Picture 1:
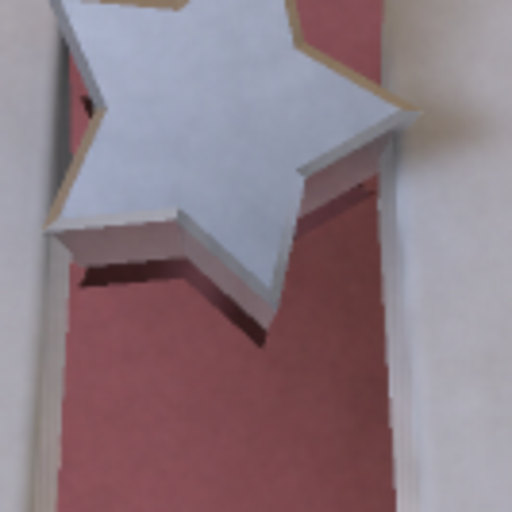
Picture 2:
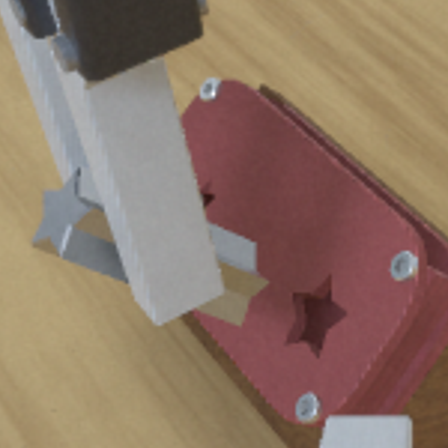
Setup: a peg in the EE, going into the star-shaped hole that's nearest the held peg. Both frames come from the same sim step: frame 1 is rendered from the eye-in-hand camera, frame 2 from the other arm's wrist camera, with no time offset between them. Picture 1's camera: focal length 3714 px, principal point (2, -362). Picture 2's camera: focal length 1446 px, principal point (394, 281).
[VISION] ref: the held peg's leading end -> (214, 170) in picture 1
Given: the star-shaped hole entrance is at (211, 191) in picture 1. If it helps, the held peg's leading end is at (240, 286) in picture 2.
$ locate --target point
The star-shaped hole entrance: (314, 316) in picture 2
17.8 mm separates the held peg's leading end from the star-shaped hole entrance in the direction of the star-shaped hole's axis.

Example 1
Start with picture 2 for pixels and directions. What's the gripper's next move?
It's lined up and straight, so slide it straight in.
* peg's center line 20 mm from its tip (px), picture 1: (212, 141)
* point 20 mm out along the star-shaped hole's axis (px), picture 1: (209, 167)
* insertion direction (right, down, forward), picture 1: [0.06, 0.20, 0.98]
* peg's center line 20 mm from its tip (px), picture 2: (148, 249)
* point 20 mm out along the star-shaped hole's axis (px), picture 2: (231, 283)
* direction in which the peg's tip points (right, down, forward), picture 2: [0.65, 0.30, 0.70]
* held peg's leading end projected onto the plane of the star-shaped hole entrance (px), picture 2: (314, 316)
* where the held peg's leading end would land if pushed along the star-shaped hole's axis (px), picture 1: (215, 192)
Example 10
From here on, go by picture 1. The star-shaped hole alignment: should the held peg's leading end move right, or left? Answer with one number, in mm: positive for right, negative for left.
-0.2
